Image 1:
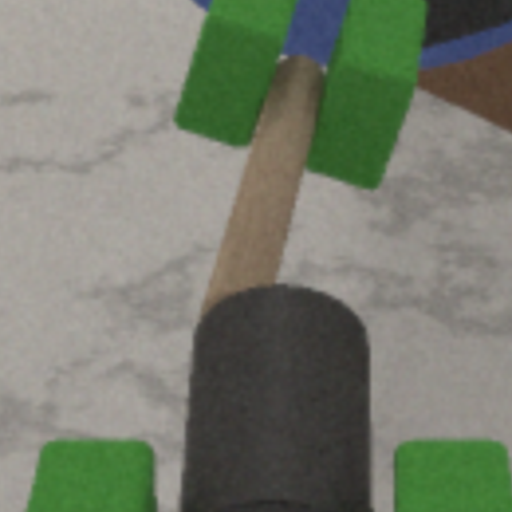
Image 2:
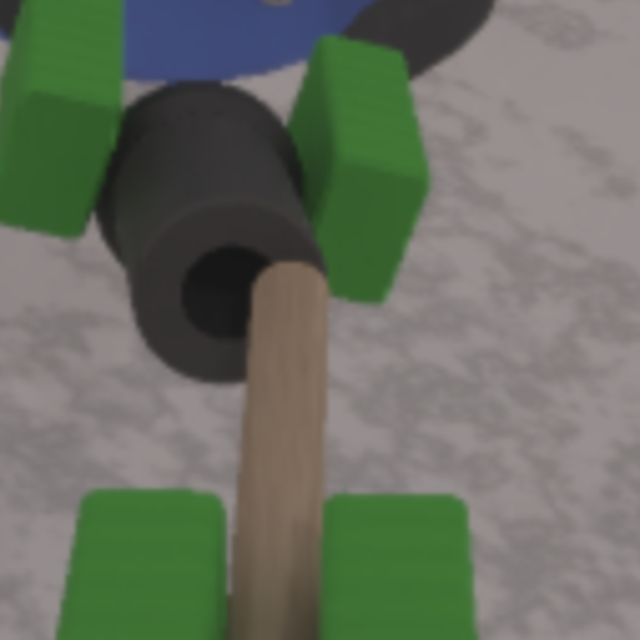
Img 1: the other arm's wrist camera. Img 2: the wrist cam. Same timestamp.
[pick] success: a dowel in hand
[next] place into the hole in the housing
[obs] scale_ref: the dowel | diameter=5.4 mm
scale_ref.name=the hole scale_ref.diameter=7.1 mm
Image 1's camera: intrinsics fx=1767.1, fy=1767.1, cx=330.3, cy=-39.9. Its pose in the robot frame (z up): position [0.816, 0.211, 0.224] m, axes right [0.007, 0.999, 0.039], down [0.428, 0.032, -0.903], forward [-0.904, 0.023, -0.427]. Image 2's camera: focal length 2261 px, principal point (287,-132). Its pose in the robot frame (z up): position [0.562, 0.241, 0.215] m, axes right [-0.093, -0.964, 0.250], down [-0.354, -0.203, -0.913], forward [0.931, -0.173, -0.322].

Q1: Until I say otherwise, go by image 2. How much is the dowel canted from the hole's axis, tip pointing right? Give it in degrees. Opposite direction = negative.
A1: 12.3
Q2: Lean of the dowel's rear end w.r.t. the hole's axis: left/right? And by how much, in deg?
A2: 12.3 deg left
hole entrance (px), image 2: (230,293)
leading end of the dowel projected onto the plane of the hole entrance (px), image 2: (289,287)
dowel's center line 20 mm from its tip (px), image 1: (266,196)
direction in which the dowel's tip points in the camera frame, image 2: [0.03, -0.36, 0.93]
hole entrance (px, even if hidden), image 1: (281,342)
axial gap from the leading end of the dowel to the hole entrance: 0.7 mm
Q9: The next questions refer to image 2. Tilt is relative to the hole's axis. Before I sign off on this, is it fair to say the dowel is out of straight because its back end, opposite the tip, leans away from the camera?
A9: Yes
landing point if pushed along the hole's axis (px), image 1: (230,331)
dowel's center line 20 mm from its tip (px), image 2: (282,460)
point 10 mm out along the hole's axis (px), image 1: (283,252)
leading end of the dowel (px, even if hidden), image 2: (291,291)
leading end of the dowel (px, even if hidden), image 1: (231,324)
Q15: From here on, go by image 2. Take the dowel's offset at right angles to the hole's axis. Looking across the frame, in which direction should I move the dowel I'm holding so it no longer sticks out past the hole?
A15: To the left.
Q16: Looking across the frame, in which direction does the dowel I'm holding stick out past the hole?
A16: To the right.
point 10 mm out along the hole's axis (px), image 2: (247,347)
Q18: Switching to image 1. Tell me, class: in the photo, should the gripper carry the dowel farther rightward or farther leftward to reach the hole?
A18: It should carry it farther rightward.
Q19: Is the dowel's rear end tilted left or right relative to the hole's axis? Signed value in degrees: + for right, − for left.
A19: 7.0
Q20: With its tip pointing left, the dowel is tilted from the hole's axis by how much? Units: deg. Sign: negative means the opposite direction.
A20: 7.0
